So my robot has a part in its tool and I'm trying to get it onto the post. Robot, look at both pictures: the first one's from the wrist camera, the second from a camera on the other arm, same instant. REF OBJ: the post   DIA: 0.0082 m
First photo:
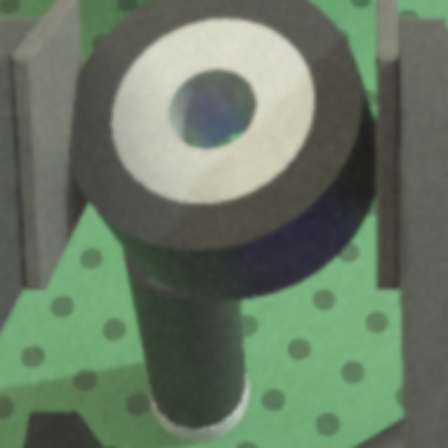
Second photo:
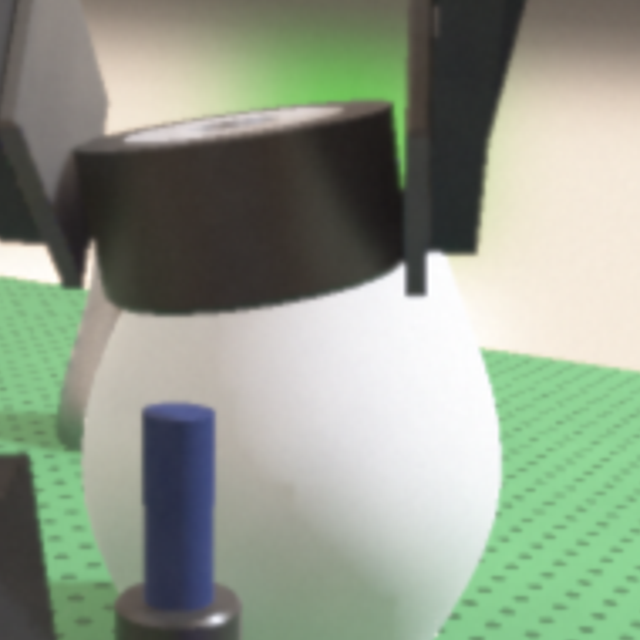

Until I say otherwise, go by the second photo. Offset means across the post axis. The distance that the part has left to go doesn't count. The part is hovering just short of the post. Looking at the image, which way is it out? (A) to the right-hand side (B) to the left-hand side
A

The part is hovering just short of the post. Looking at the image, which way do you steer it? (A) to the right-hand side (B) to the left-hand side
B

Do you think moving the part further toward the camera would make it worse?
Yes

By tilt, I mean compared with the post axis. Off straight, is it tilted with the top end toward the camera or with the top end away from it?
Top toward

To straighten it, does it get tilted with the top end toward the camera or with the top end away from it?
Top away

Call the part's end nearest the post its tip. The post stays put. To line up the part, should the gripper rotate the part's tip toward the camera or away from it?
Rotate the tip 2° toward the camera.

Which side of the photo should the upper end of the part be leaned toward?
The right.

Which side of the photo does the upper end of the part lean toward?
The left.

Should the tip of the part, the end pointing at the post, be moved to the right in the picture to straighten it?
No
